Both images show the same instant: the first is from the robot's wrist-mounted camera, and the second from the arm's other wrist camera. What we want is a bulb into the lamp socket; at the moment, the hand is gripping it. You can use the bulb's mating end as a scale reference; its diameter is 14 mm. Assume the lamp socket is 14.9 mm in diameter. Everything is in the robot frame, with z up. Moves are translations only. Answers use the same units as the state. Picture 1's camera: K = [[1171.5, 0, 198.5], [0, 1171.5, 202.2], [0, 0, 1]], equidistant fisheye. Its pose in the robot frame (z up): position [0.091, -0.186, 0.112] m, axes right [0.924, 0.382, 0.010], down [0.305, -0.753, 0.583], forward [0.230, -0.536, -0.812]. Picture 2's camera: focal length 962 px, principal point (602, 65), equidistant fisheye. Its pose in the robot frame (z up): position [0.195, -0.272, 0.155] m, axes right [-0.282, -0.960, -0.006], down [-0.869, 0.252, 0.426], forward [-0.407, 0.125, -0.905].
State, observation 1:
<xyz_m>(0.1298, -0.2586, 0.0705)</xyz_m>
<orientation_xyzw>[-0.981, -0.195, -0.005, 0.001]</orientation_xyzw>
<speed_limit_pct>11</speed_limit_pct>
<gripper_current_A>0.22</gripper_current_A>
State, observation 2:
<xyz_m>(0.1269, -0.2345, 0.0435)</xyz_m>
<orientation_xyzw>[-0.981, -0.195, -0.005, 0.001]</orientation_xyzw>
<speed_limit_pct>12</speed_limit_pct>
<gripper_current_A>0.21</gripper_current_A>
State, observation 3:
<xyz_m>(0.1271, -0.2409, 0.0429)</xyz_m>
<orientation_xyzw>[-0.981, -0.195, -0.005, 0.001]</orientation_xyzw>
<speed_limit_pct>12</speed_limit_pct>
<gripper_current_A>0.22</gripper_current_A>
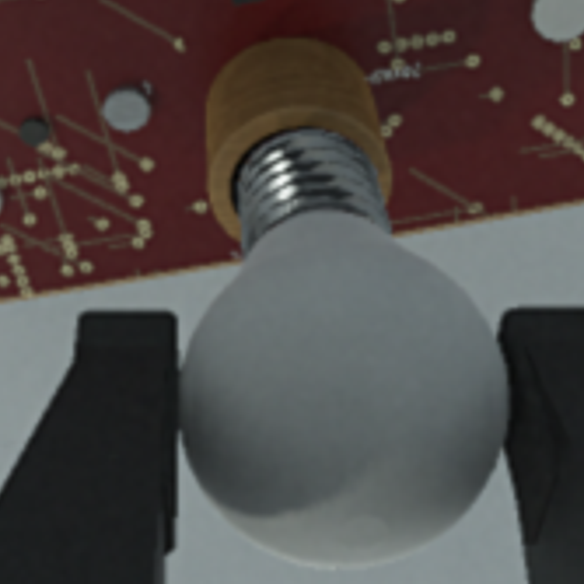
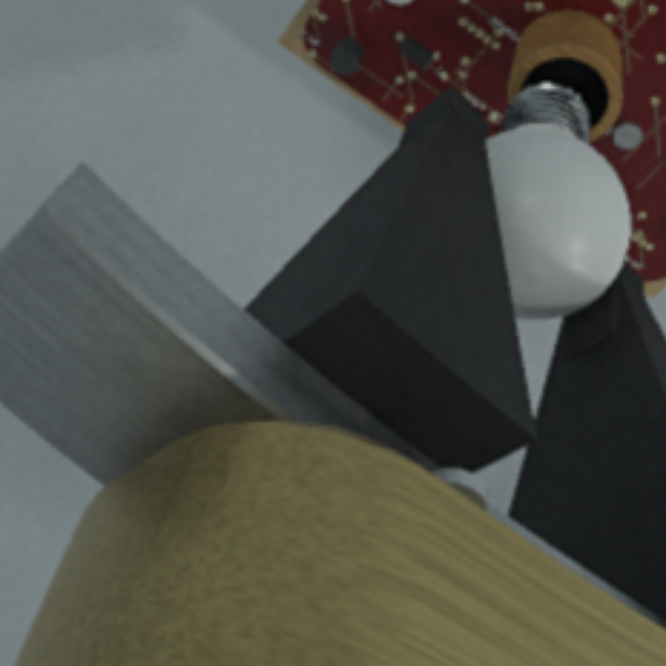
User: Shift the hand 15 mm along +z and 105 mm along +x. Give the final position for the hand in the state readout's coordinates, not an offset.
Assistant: (0.2321, -0.2409, 0.0579)
